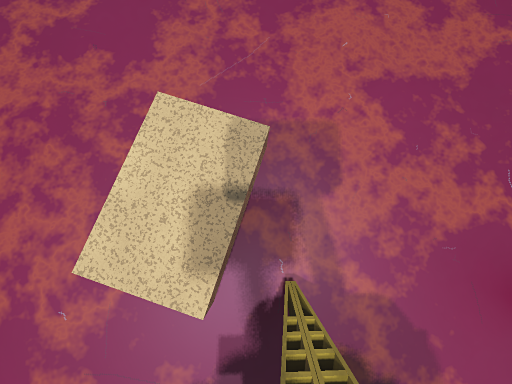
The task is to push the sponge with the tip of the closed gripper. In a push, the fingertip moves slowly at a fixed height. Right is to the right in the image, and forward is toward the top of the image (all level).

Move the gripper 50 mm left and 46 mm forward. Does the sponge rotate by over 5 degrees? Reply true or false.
false
